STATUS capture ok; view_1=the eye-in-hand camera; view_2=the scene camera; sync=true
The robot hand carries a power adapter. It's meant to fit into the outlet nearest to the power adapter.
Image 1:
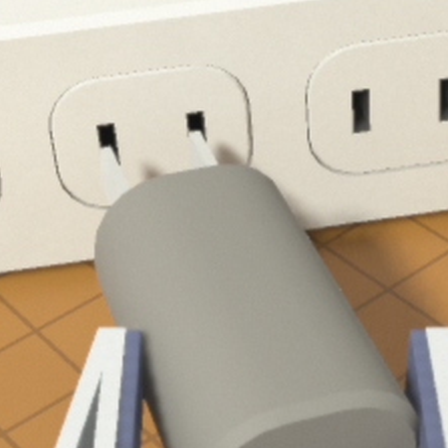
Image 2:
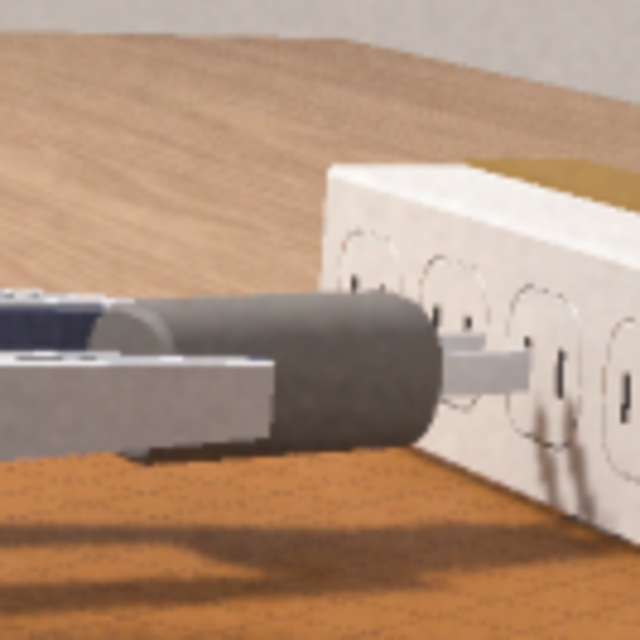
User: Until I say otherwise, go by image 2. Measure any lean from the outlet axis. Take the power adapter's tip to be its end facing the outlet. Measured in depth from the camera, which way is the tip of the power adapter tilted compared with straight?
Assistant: Away from the camera
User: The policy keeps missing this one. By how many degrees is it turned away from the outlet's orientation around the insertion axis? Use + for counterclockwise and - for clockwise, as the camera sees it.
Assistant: -4°
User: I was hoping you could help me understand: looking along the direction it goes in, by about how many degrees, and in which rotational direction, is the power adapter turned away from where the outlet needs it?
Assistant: 4° clockwise
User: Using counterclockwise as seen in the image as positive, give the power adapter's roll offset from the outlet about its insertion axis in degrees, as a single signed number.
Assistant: -4
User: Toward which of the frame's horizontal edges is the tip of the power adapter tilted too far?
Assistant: Toward the top edge
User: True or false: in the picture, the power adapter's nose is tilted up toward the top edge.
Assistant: True
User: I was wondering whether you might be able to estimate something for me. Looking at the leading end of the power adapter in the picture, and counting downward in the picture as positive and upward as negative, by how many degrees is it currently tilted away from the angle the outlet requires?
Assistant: -2°
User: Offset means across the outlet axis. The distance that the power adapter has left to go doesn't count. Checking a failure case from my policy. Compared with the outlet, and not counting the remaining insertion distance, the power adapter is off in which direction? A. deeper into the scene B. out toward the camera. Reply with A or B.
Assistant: A
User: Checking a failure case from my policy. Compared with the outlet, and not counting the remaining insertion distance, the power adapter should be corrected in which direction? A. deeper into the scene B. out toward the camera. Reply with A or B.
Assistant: B
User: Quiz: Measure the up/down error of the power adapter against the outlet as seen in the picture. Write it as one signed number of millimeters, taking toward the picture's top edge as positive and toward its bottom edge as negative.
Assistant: +1 mm
